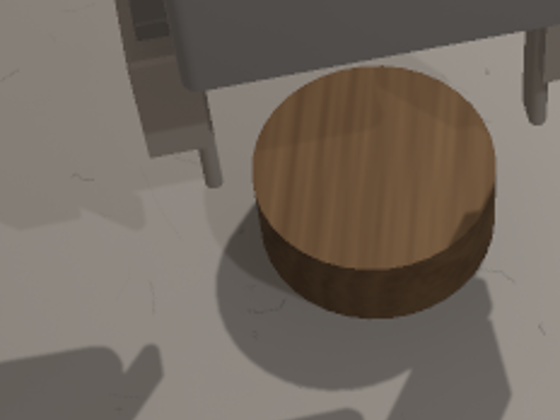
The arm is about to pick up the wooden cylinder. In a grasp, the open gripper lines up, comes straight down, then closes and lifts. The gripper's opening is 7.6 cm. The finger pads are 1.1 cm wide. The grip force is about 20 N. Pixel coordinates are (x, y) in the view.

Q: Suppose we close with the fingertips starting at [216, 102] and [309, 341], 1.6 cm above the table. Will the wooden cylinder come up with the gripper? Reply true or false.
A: false
